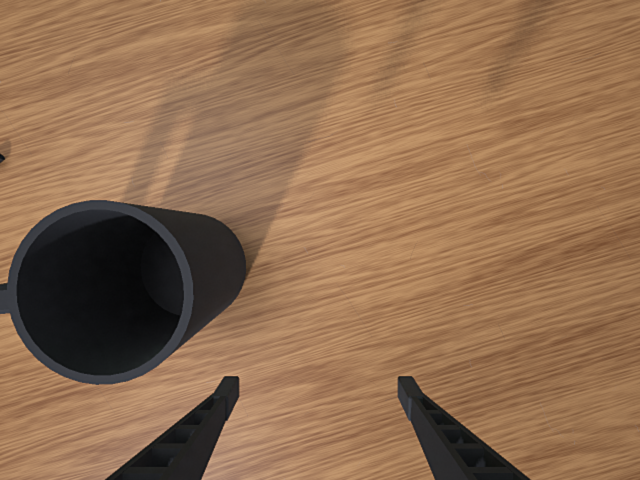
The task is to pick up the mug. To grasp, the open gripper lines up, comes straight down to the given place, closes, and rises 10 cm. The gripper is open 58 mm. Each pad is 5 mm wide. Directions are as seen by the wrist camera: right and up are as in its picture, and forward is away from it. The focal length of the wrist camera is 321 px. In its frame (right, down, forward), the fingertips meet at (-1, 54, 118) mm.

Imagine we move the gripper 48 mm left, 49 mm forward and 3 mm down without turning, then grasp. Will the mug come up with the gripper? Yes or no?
No

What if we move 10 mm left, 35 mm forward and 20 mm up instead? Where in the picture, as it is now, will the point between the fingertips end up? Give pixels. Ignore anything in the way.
(298, 312)

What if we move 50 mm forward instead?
(318, 342)

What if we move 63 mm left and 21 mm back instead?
(109, 418)

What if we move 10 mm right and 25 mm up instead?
(346, 318)

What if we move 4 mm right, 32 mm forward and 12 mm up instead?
(327, 330)

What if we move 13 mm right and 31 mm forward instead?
(346, 356)

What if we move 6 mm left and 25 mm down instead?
(301, 453)
